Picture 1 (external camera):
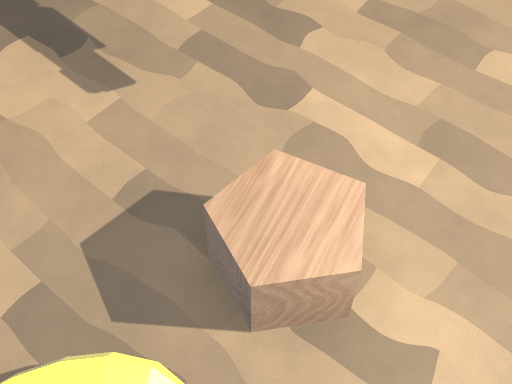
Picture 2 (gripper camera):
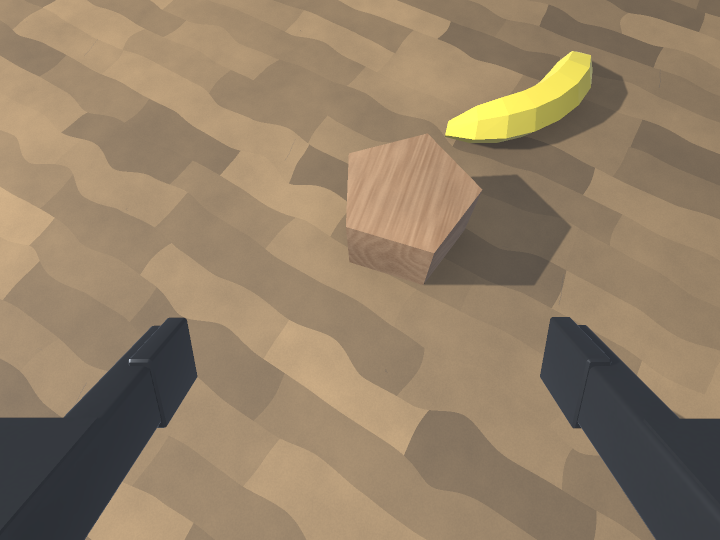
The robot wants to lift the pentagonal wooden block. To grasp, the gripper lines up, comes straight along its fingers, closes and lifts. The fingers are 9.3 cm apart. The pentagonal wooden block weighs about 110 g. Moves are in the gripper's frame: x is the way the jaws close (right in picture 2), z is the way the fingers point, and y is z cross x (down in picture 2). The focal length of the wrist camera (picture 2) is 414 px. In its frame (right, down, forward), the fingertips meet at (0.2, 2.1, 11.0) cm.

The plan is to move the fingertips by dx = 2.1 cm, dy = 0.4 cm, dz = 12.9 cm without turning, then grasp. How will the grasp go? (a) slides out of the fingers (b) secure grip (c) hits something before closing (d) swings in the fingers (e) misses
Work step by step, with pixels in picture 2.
Open fingertips: (320, 228) and (487, 227)
Their height above the table: 3.3 cm
Way in: clear.
The fingers overlap it by 2.3 cm from their tips.
Width at the pads: 6.5 cm
Once gripped, the pads press on it about 20° from head-on.
Weight: about 110 g
Center of mass: (404, 210)
The pads can hold that.
Answer: b

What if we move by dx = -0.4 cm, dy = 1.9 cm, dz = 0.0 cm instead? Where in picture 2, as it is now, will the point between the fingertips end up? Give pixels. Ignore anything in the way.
(352, 406)

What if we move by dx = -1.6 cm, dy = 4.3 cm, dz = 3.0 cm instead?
(325, 403)

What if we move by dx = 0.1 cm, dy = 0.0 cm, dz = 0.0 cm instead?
(372, 347)

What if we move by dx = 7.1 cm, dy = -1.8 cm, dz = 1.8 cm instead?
(616, 258)

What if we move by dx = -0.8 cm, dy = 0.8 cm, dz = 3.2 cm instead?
(342, 316)

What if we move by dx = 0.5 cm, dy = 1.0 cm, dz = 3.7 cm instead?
(382, 315)

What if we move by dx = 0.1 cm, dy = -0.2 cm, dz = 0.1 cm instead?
(370, 340)

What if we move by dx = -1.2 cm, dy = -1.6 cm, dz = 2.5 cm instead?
(327, 258)
